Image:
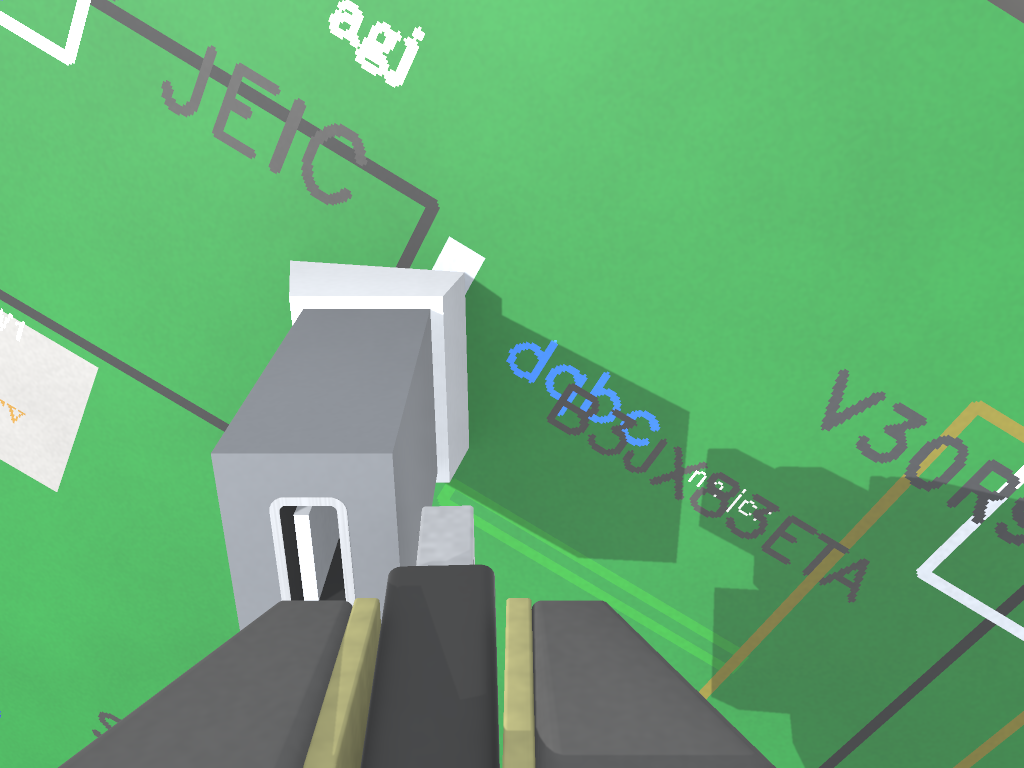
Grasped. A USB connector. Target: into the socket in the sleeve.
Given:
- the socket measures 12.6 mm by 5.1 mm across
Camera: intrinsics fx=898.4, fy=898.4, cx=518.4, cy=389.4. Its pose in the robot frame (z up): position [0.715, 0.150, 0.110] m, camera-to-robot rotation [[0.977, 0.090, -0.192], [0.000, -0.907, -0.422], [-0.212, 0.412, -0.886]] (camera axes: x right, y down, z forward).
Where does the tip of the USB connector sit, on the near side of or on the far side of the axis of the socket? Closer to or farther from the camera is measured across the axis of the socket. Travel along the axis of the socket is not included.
near side
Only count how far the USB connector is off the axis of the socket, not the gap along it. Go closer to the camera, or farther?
Farther.
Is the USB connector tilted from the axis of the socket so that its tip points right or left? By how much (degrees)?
3° left
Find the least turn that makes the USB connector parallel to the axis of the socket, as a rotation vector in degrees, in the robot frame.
[-1, -2, 0]
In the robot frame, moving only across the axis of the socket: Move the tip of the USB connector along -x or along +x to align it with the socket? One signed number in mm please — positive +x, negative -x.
-12.1
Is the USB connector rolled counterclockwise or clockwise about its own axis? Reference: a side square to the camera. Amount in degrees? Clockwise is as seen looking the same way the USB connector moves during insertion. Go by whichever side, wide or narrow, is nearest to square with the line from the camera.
4° counterclockwise
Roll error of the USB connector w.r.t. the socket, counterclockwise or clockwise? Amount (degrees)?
0°
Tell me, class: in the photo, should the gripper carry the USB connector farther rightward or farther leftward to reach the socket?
It should carry it farther leftward.
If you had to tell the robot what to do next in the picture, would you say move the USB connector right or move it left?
I'd say move it left.
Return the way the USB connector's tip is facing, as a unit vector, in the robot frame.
[-0.25, 0.02, -0.97]
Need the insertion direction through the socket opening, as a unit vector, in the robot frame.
[-0.21, 0.00, -0.98]
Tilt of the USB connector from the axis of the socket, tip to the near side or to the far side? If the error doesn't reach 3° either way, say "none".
none
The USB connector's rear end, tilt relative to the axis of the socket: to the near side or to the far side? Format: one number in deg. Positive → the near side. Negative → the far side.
-1
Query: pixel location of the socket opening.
(314, 564)
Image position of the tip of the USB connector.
(449, 560)
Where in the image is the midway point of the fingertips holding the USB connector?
(446, 695)
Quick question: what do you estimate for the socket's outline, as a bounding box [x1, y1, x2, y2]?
[278, 505, 348, 619]
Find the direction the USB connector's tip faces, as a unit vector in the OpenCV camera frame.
[-0.04, -0.44, 0.90]
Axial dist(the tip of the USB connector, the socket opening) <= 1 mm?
yes
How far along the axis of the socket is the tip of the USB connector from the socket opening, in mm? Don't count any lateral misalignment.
0.4 mm
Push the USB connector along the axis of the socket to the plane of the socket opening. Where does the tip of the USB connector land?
(450, 557)
